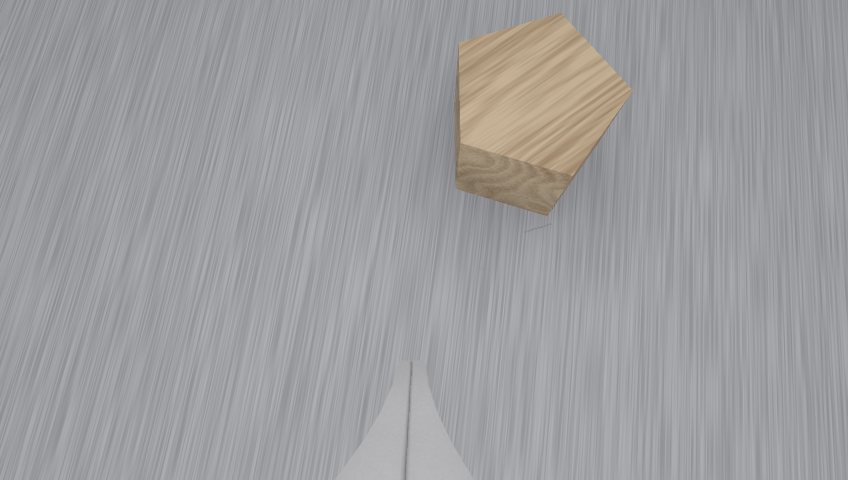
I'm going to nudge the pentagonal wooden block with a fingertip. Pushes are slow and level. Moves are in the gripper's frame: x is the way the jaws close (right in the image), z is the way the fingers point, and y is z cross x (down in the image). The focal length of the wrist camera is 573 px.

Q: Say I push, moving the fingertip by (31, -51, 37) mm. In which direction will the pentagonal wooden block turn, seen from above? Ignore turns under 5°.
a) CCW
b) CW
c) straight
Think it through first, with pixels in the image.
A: The push goes from (411, 365) to (514, 153).
In the image, it goes mostly up.
The center of mass is at (526, 120).
The push's line passes through the center of mass.
Pushing up, through the center of mass, slides it with almost no turn.
Answer: c
